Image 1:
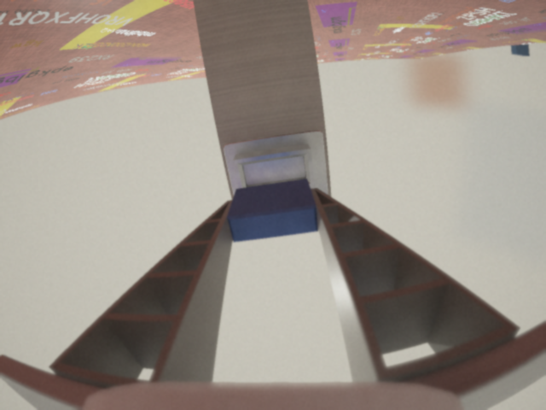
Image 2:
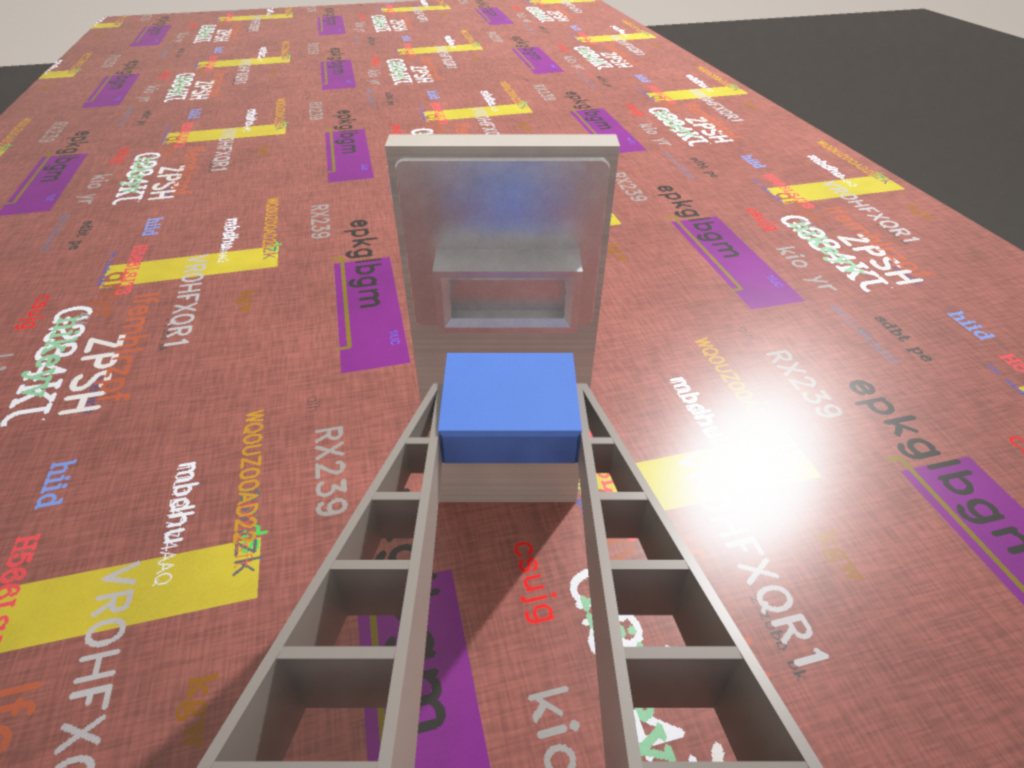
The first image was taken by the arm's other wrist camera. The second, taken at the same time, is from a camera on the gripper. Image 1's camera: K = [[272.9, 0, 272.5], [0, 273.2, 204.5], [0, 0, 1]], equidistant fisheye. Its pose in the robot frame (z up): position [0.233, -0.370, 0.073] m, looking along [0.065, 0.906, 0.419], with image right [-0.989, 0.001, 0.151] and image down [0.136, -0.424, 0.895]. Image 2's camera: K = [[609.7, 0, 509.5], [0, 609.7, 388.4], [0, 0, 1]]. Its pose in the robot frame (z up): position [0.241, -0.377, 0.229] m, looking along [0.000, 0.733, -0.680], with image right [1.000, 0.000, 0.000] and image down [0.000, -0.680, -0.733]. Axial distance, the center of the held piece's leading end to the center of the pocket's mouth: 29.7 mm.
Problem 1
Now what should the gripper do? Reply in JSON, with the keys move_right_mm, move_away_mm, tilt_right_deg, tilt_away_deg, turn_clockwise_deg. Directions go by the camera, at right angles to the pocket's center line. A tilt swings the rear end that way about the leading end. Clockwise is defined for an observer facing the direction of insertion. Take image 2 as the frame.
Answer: {"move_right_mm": -0.7, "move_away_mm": 0.1, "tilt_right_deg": 0, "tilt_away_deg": 0, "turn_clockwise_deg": 0}
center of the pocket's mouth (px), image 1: (274, 173)
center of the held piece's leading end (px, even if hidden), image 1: (273, 194)
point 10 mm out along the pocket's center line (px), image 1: (274, 179)
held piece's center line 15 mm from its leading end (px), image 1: (273, 208)
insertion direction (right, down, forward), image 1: [0.00, -0.42, 0.91]
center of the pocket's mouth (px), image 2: (507, 303)
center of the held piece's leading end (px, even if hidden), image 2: (510, 366)
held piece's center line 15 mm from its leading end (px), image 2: (509, 406)
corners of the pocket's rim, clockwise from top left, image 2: (447, 283), (567, 283), (564, 322), (450, 322)
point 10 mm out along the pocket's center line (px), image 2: (507, 323)
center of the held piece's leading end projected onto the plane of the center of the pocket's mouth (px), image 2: (510, 303)
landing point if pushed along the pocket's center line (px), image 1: (273, 173)

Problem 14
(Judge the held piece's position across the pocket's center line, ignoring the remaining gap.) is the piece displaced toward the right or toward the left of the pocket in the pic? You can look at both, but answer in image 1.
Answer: toward the left

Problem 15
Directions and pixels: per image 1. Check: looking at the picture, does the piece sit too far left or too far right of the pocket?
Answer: Too far left
